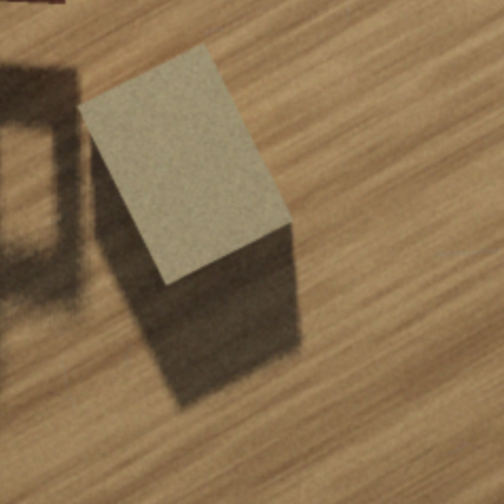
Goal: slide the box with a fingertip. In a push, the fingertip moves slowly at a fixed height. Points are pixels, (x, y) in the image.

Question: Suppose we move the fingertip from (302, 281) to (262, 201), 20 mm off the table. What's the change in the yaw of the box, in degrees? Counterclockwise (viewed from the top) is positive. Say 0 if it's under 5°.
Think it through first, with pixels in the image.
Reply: In the image, it goes mostly up.
The center of mass is at (187, 164).
The push's line passes right of the center of mass.
Pushing up, right of the center of mass, turns it counterclockwise.
Answer: 9
